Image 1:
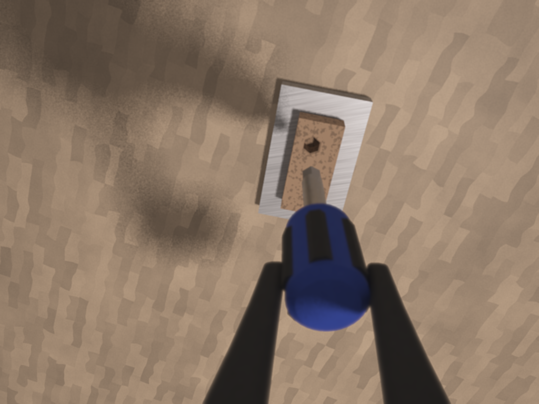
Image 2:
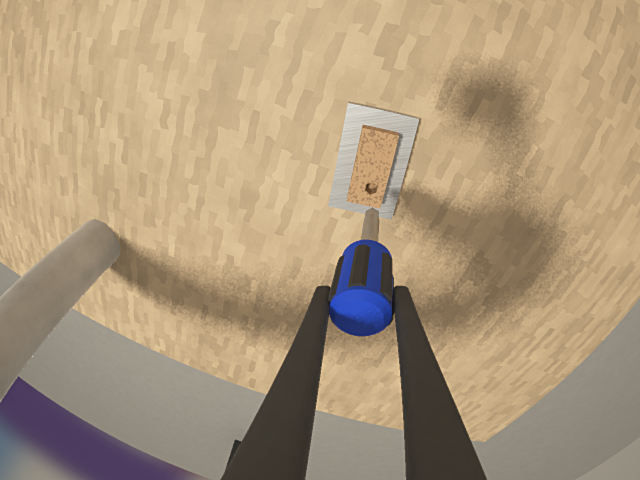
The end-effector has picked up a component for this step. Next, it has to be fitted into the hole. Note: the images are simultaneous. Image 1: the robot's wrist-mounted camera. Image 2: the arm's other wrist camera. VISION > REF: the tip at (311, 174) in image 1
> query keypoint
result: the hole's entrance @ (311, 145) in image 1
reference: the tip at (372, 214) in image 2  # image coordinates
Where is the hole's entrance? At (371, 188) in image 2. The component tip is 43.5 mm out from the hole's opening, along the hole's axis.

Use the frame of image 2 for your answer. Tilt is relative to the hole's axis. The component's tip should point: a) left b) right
a
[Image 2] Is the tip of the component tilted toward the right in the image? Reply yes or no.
yes
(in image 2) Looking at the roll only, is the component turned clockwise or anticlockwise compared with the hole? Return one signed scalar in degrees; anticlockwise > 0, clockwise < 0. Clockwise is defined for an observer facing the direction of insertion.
+13.2
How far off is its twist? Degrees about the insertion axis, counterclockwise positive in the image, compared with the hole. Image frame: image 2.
+13.2
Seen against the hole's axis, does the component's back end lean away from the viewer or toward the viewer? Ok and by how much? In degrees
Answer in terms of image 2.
1.1° toward
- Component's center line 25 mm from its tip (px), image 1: (314, 197)
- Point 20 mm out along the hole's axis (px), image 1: (311, 157)
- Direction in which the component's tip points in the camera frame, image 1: [0.03, -0.45, 0.89]
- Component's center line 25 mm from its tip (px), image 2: (370, 232)
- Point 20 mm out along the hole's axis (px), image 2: (371, 199)
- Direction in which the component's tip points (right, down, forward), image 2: [0.18, -0.49, 0.85]
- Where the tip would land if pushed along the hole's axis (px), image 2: (371, 188)
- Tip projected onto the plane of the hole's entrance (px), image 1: (311, 145)
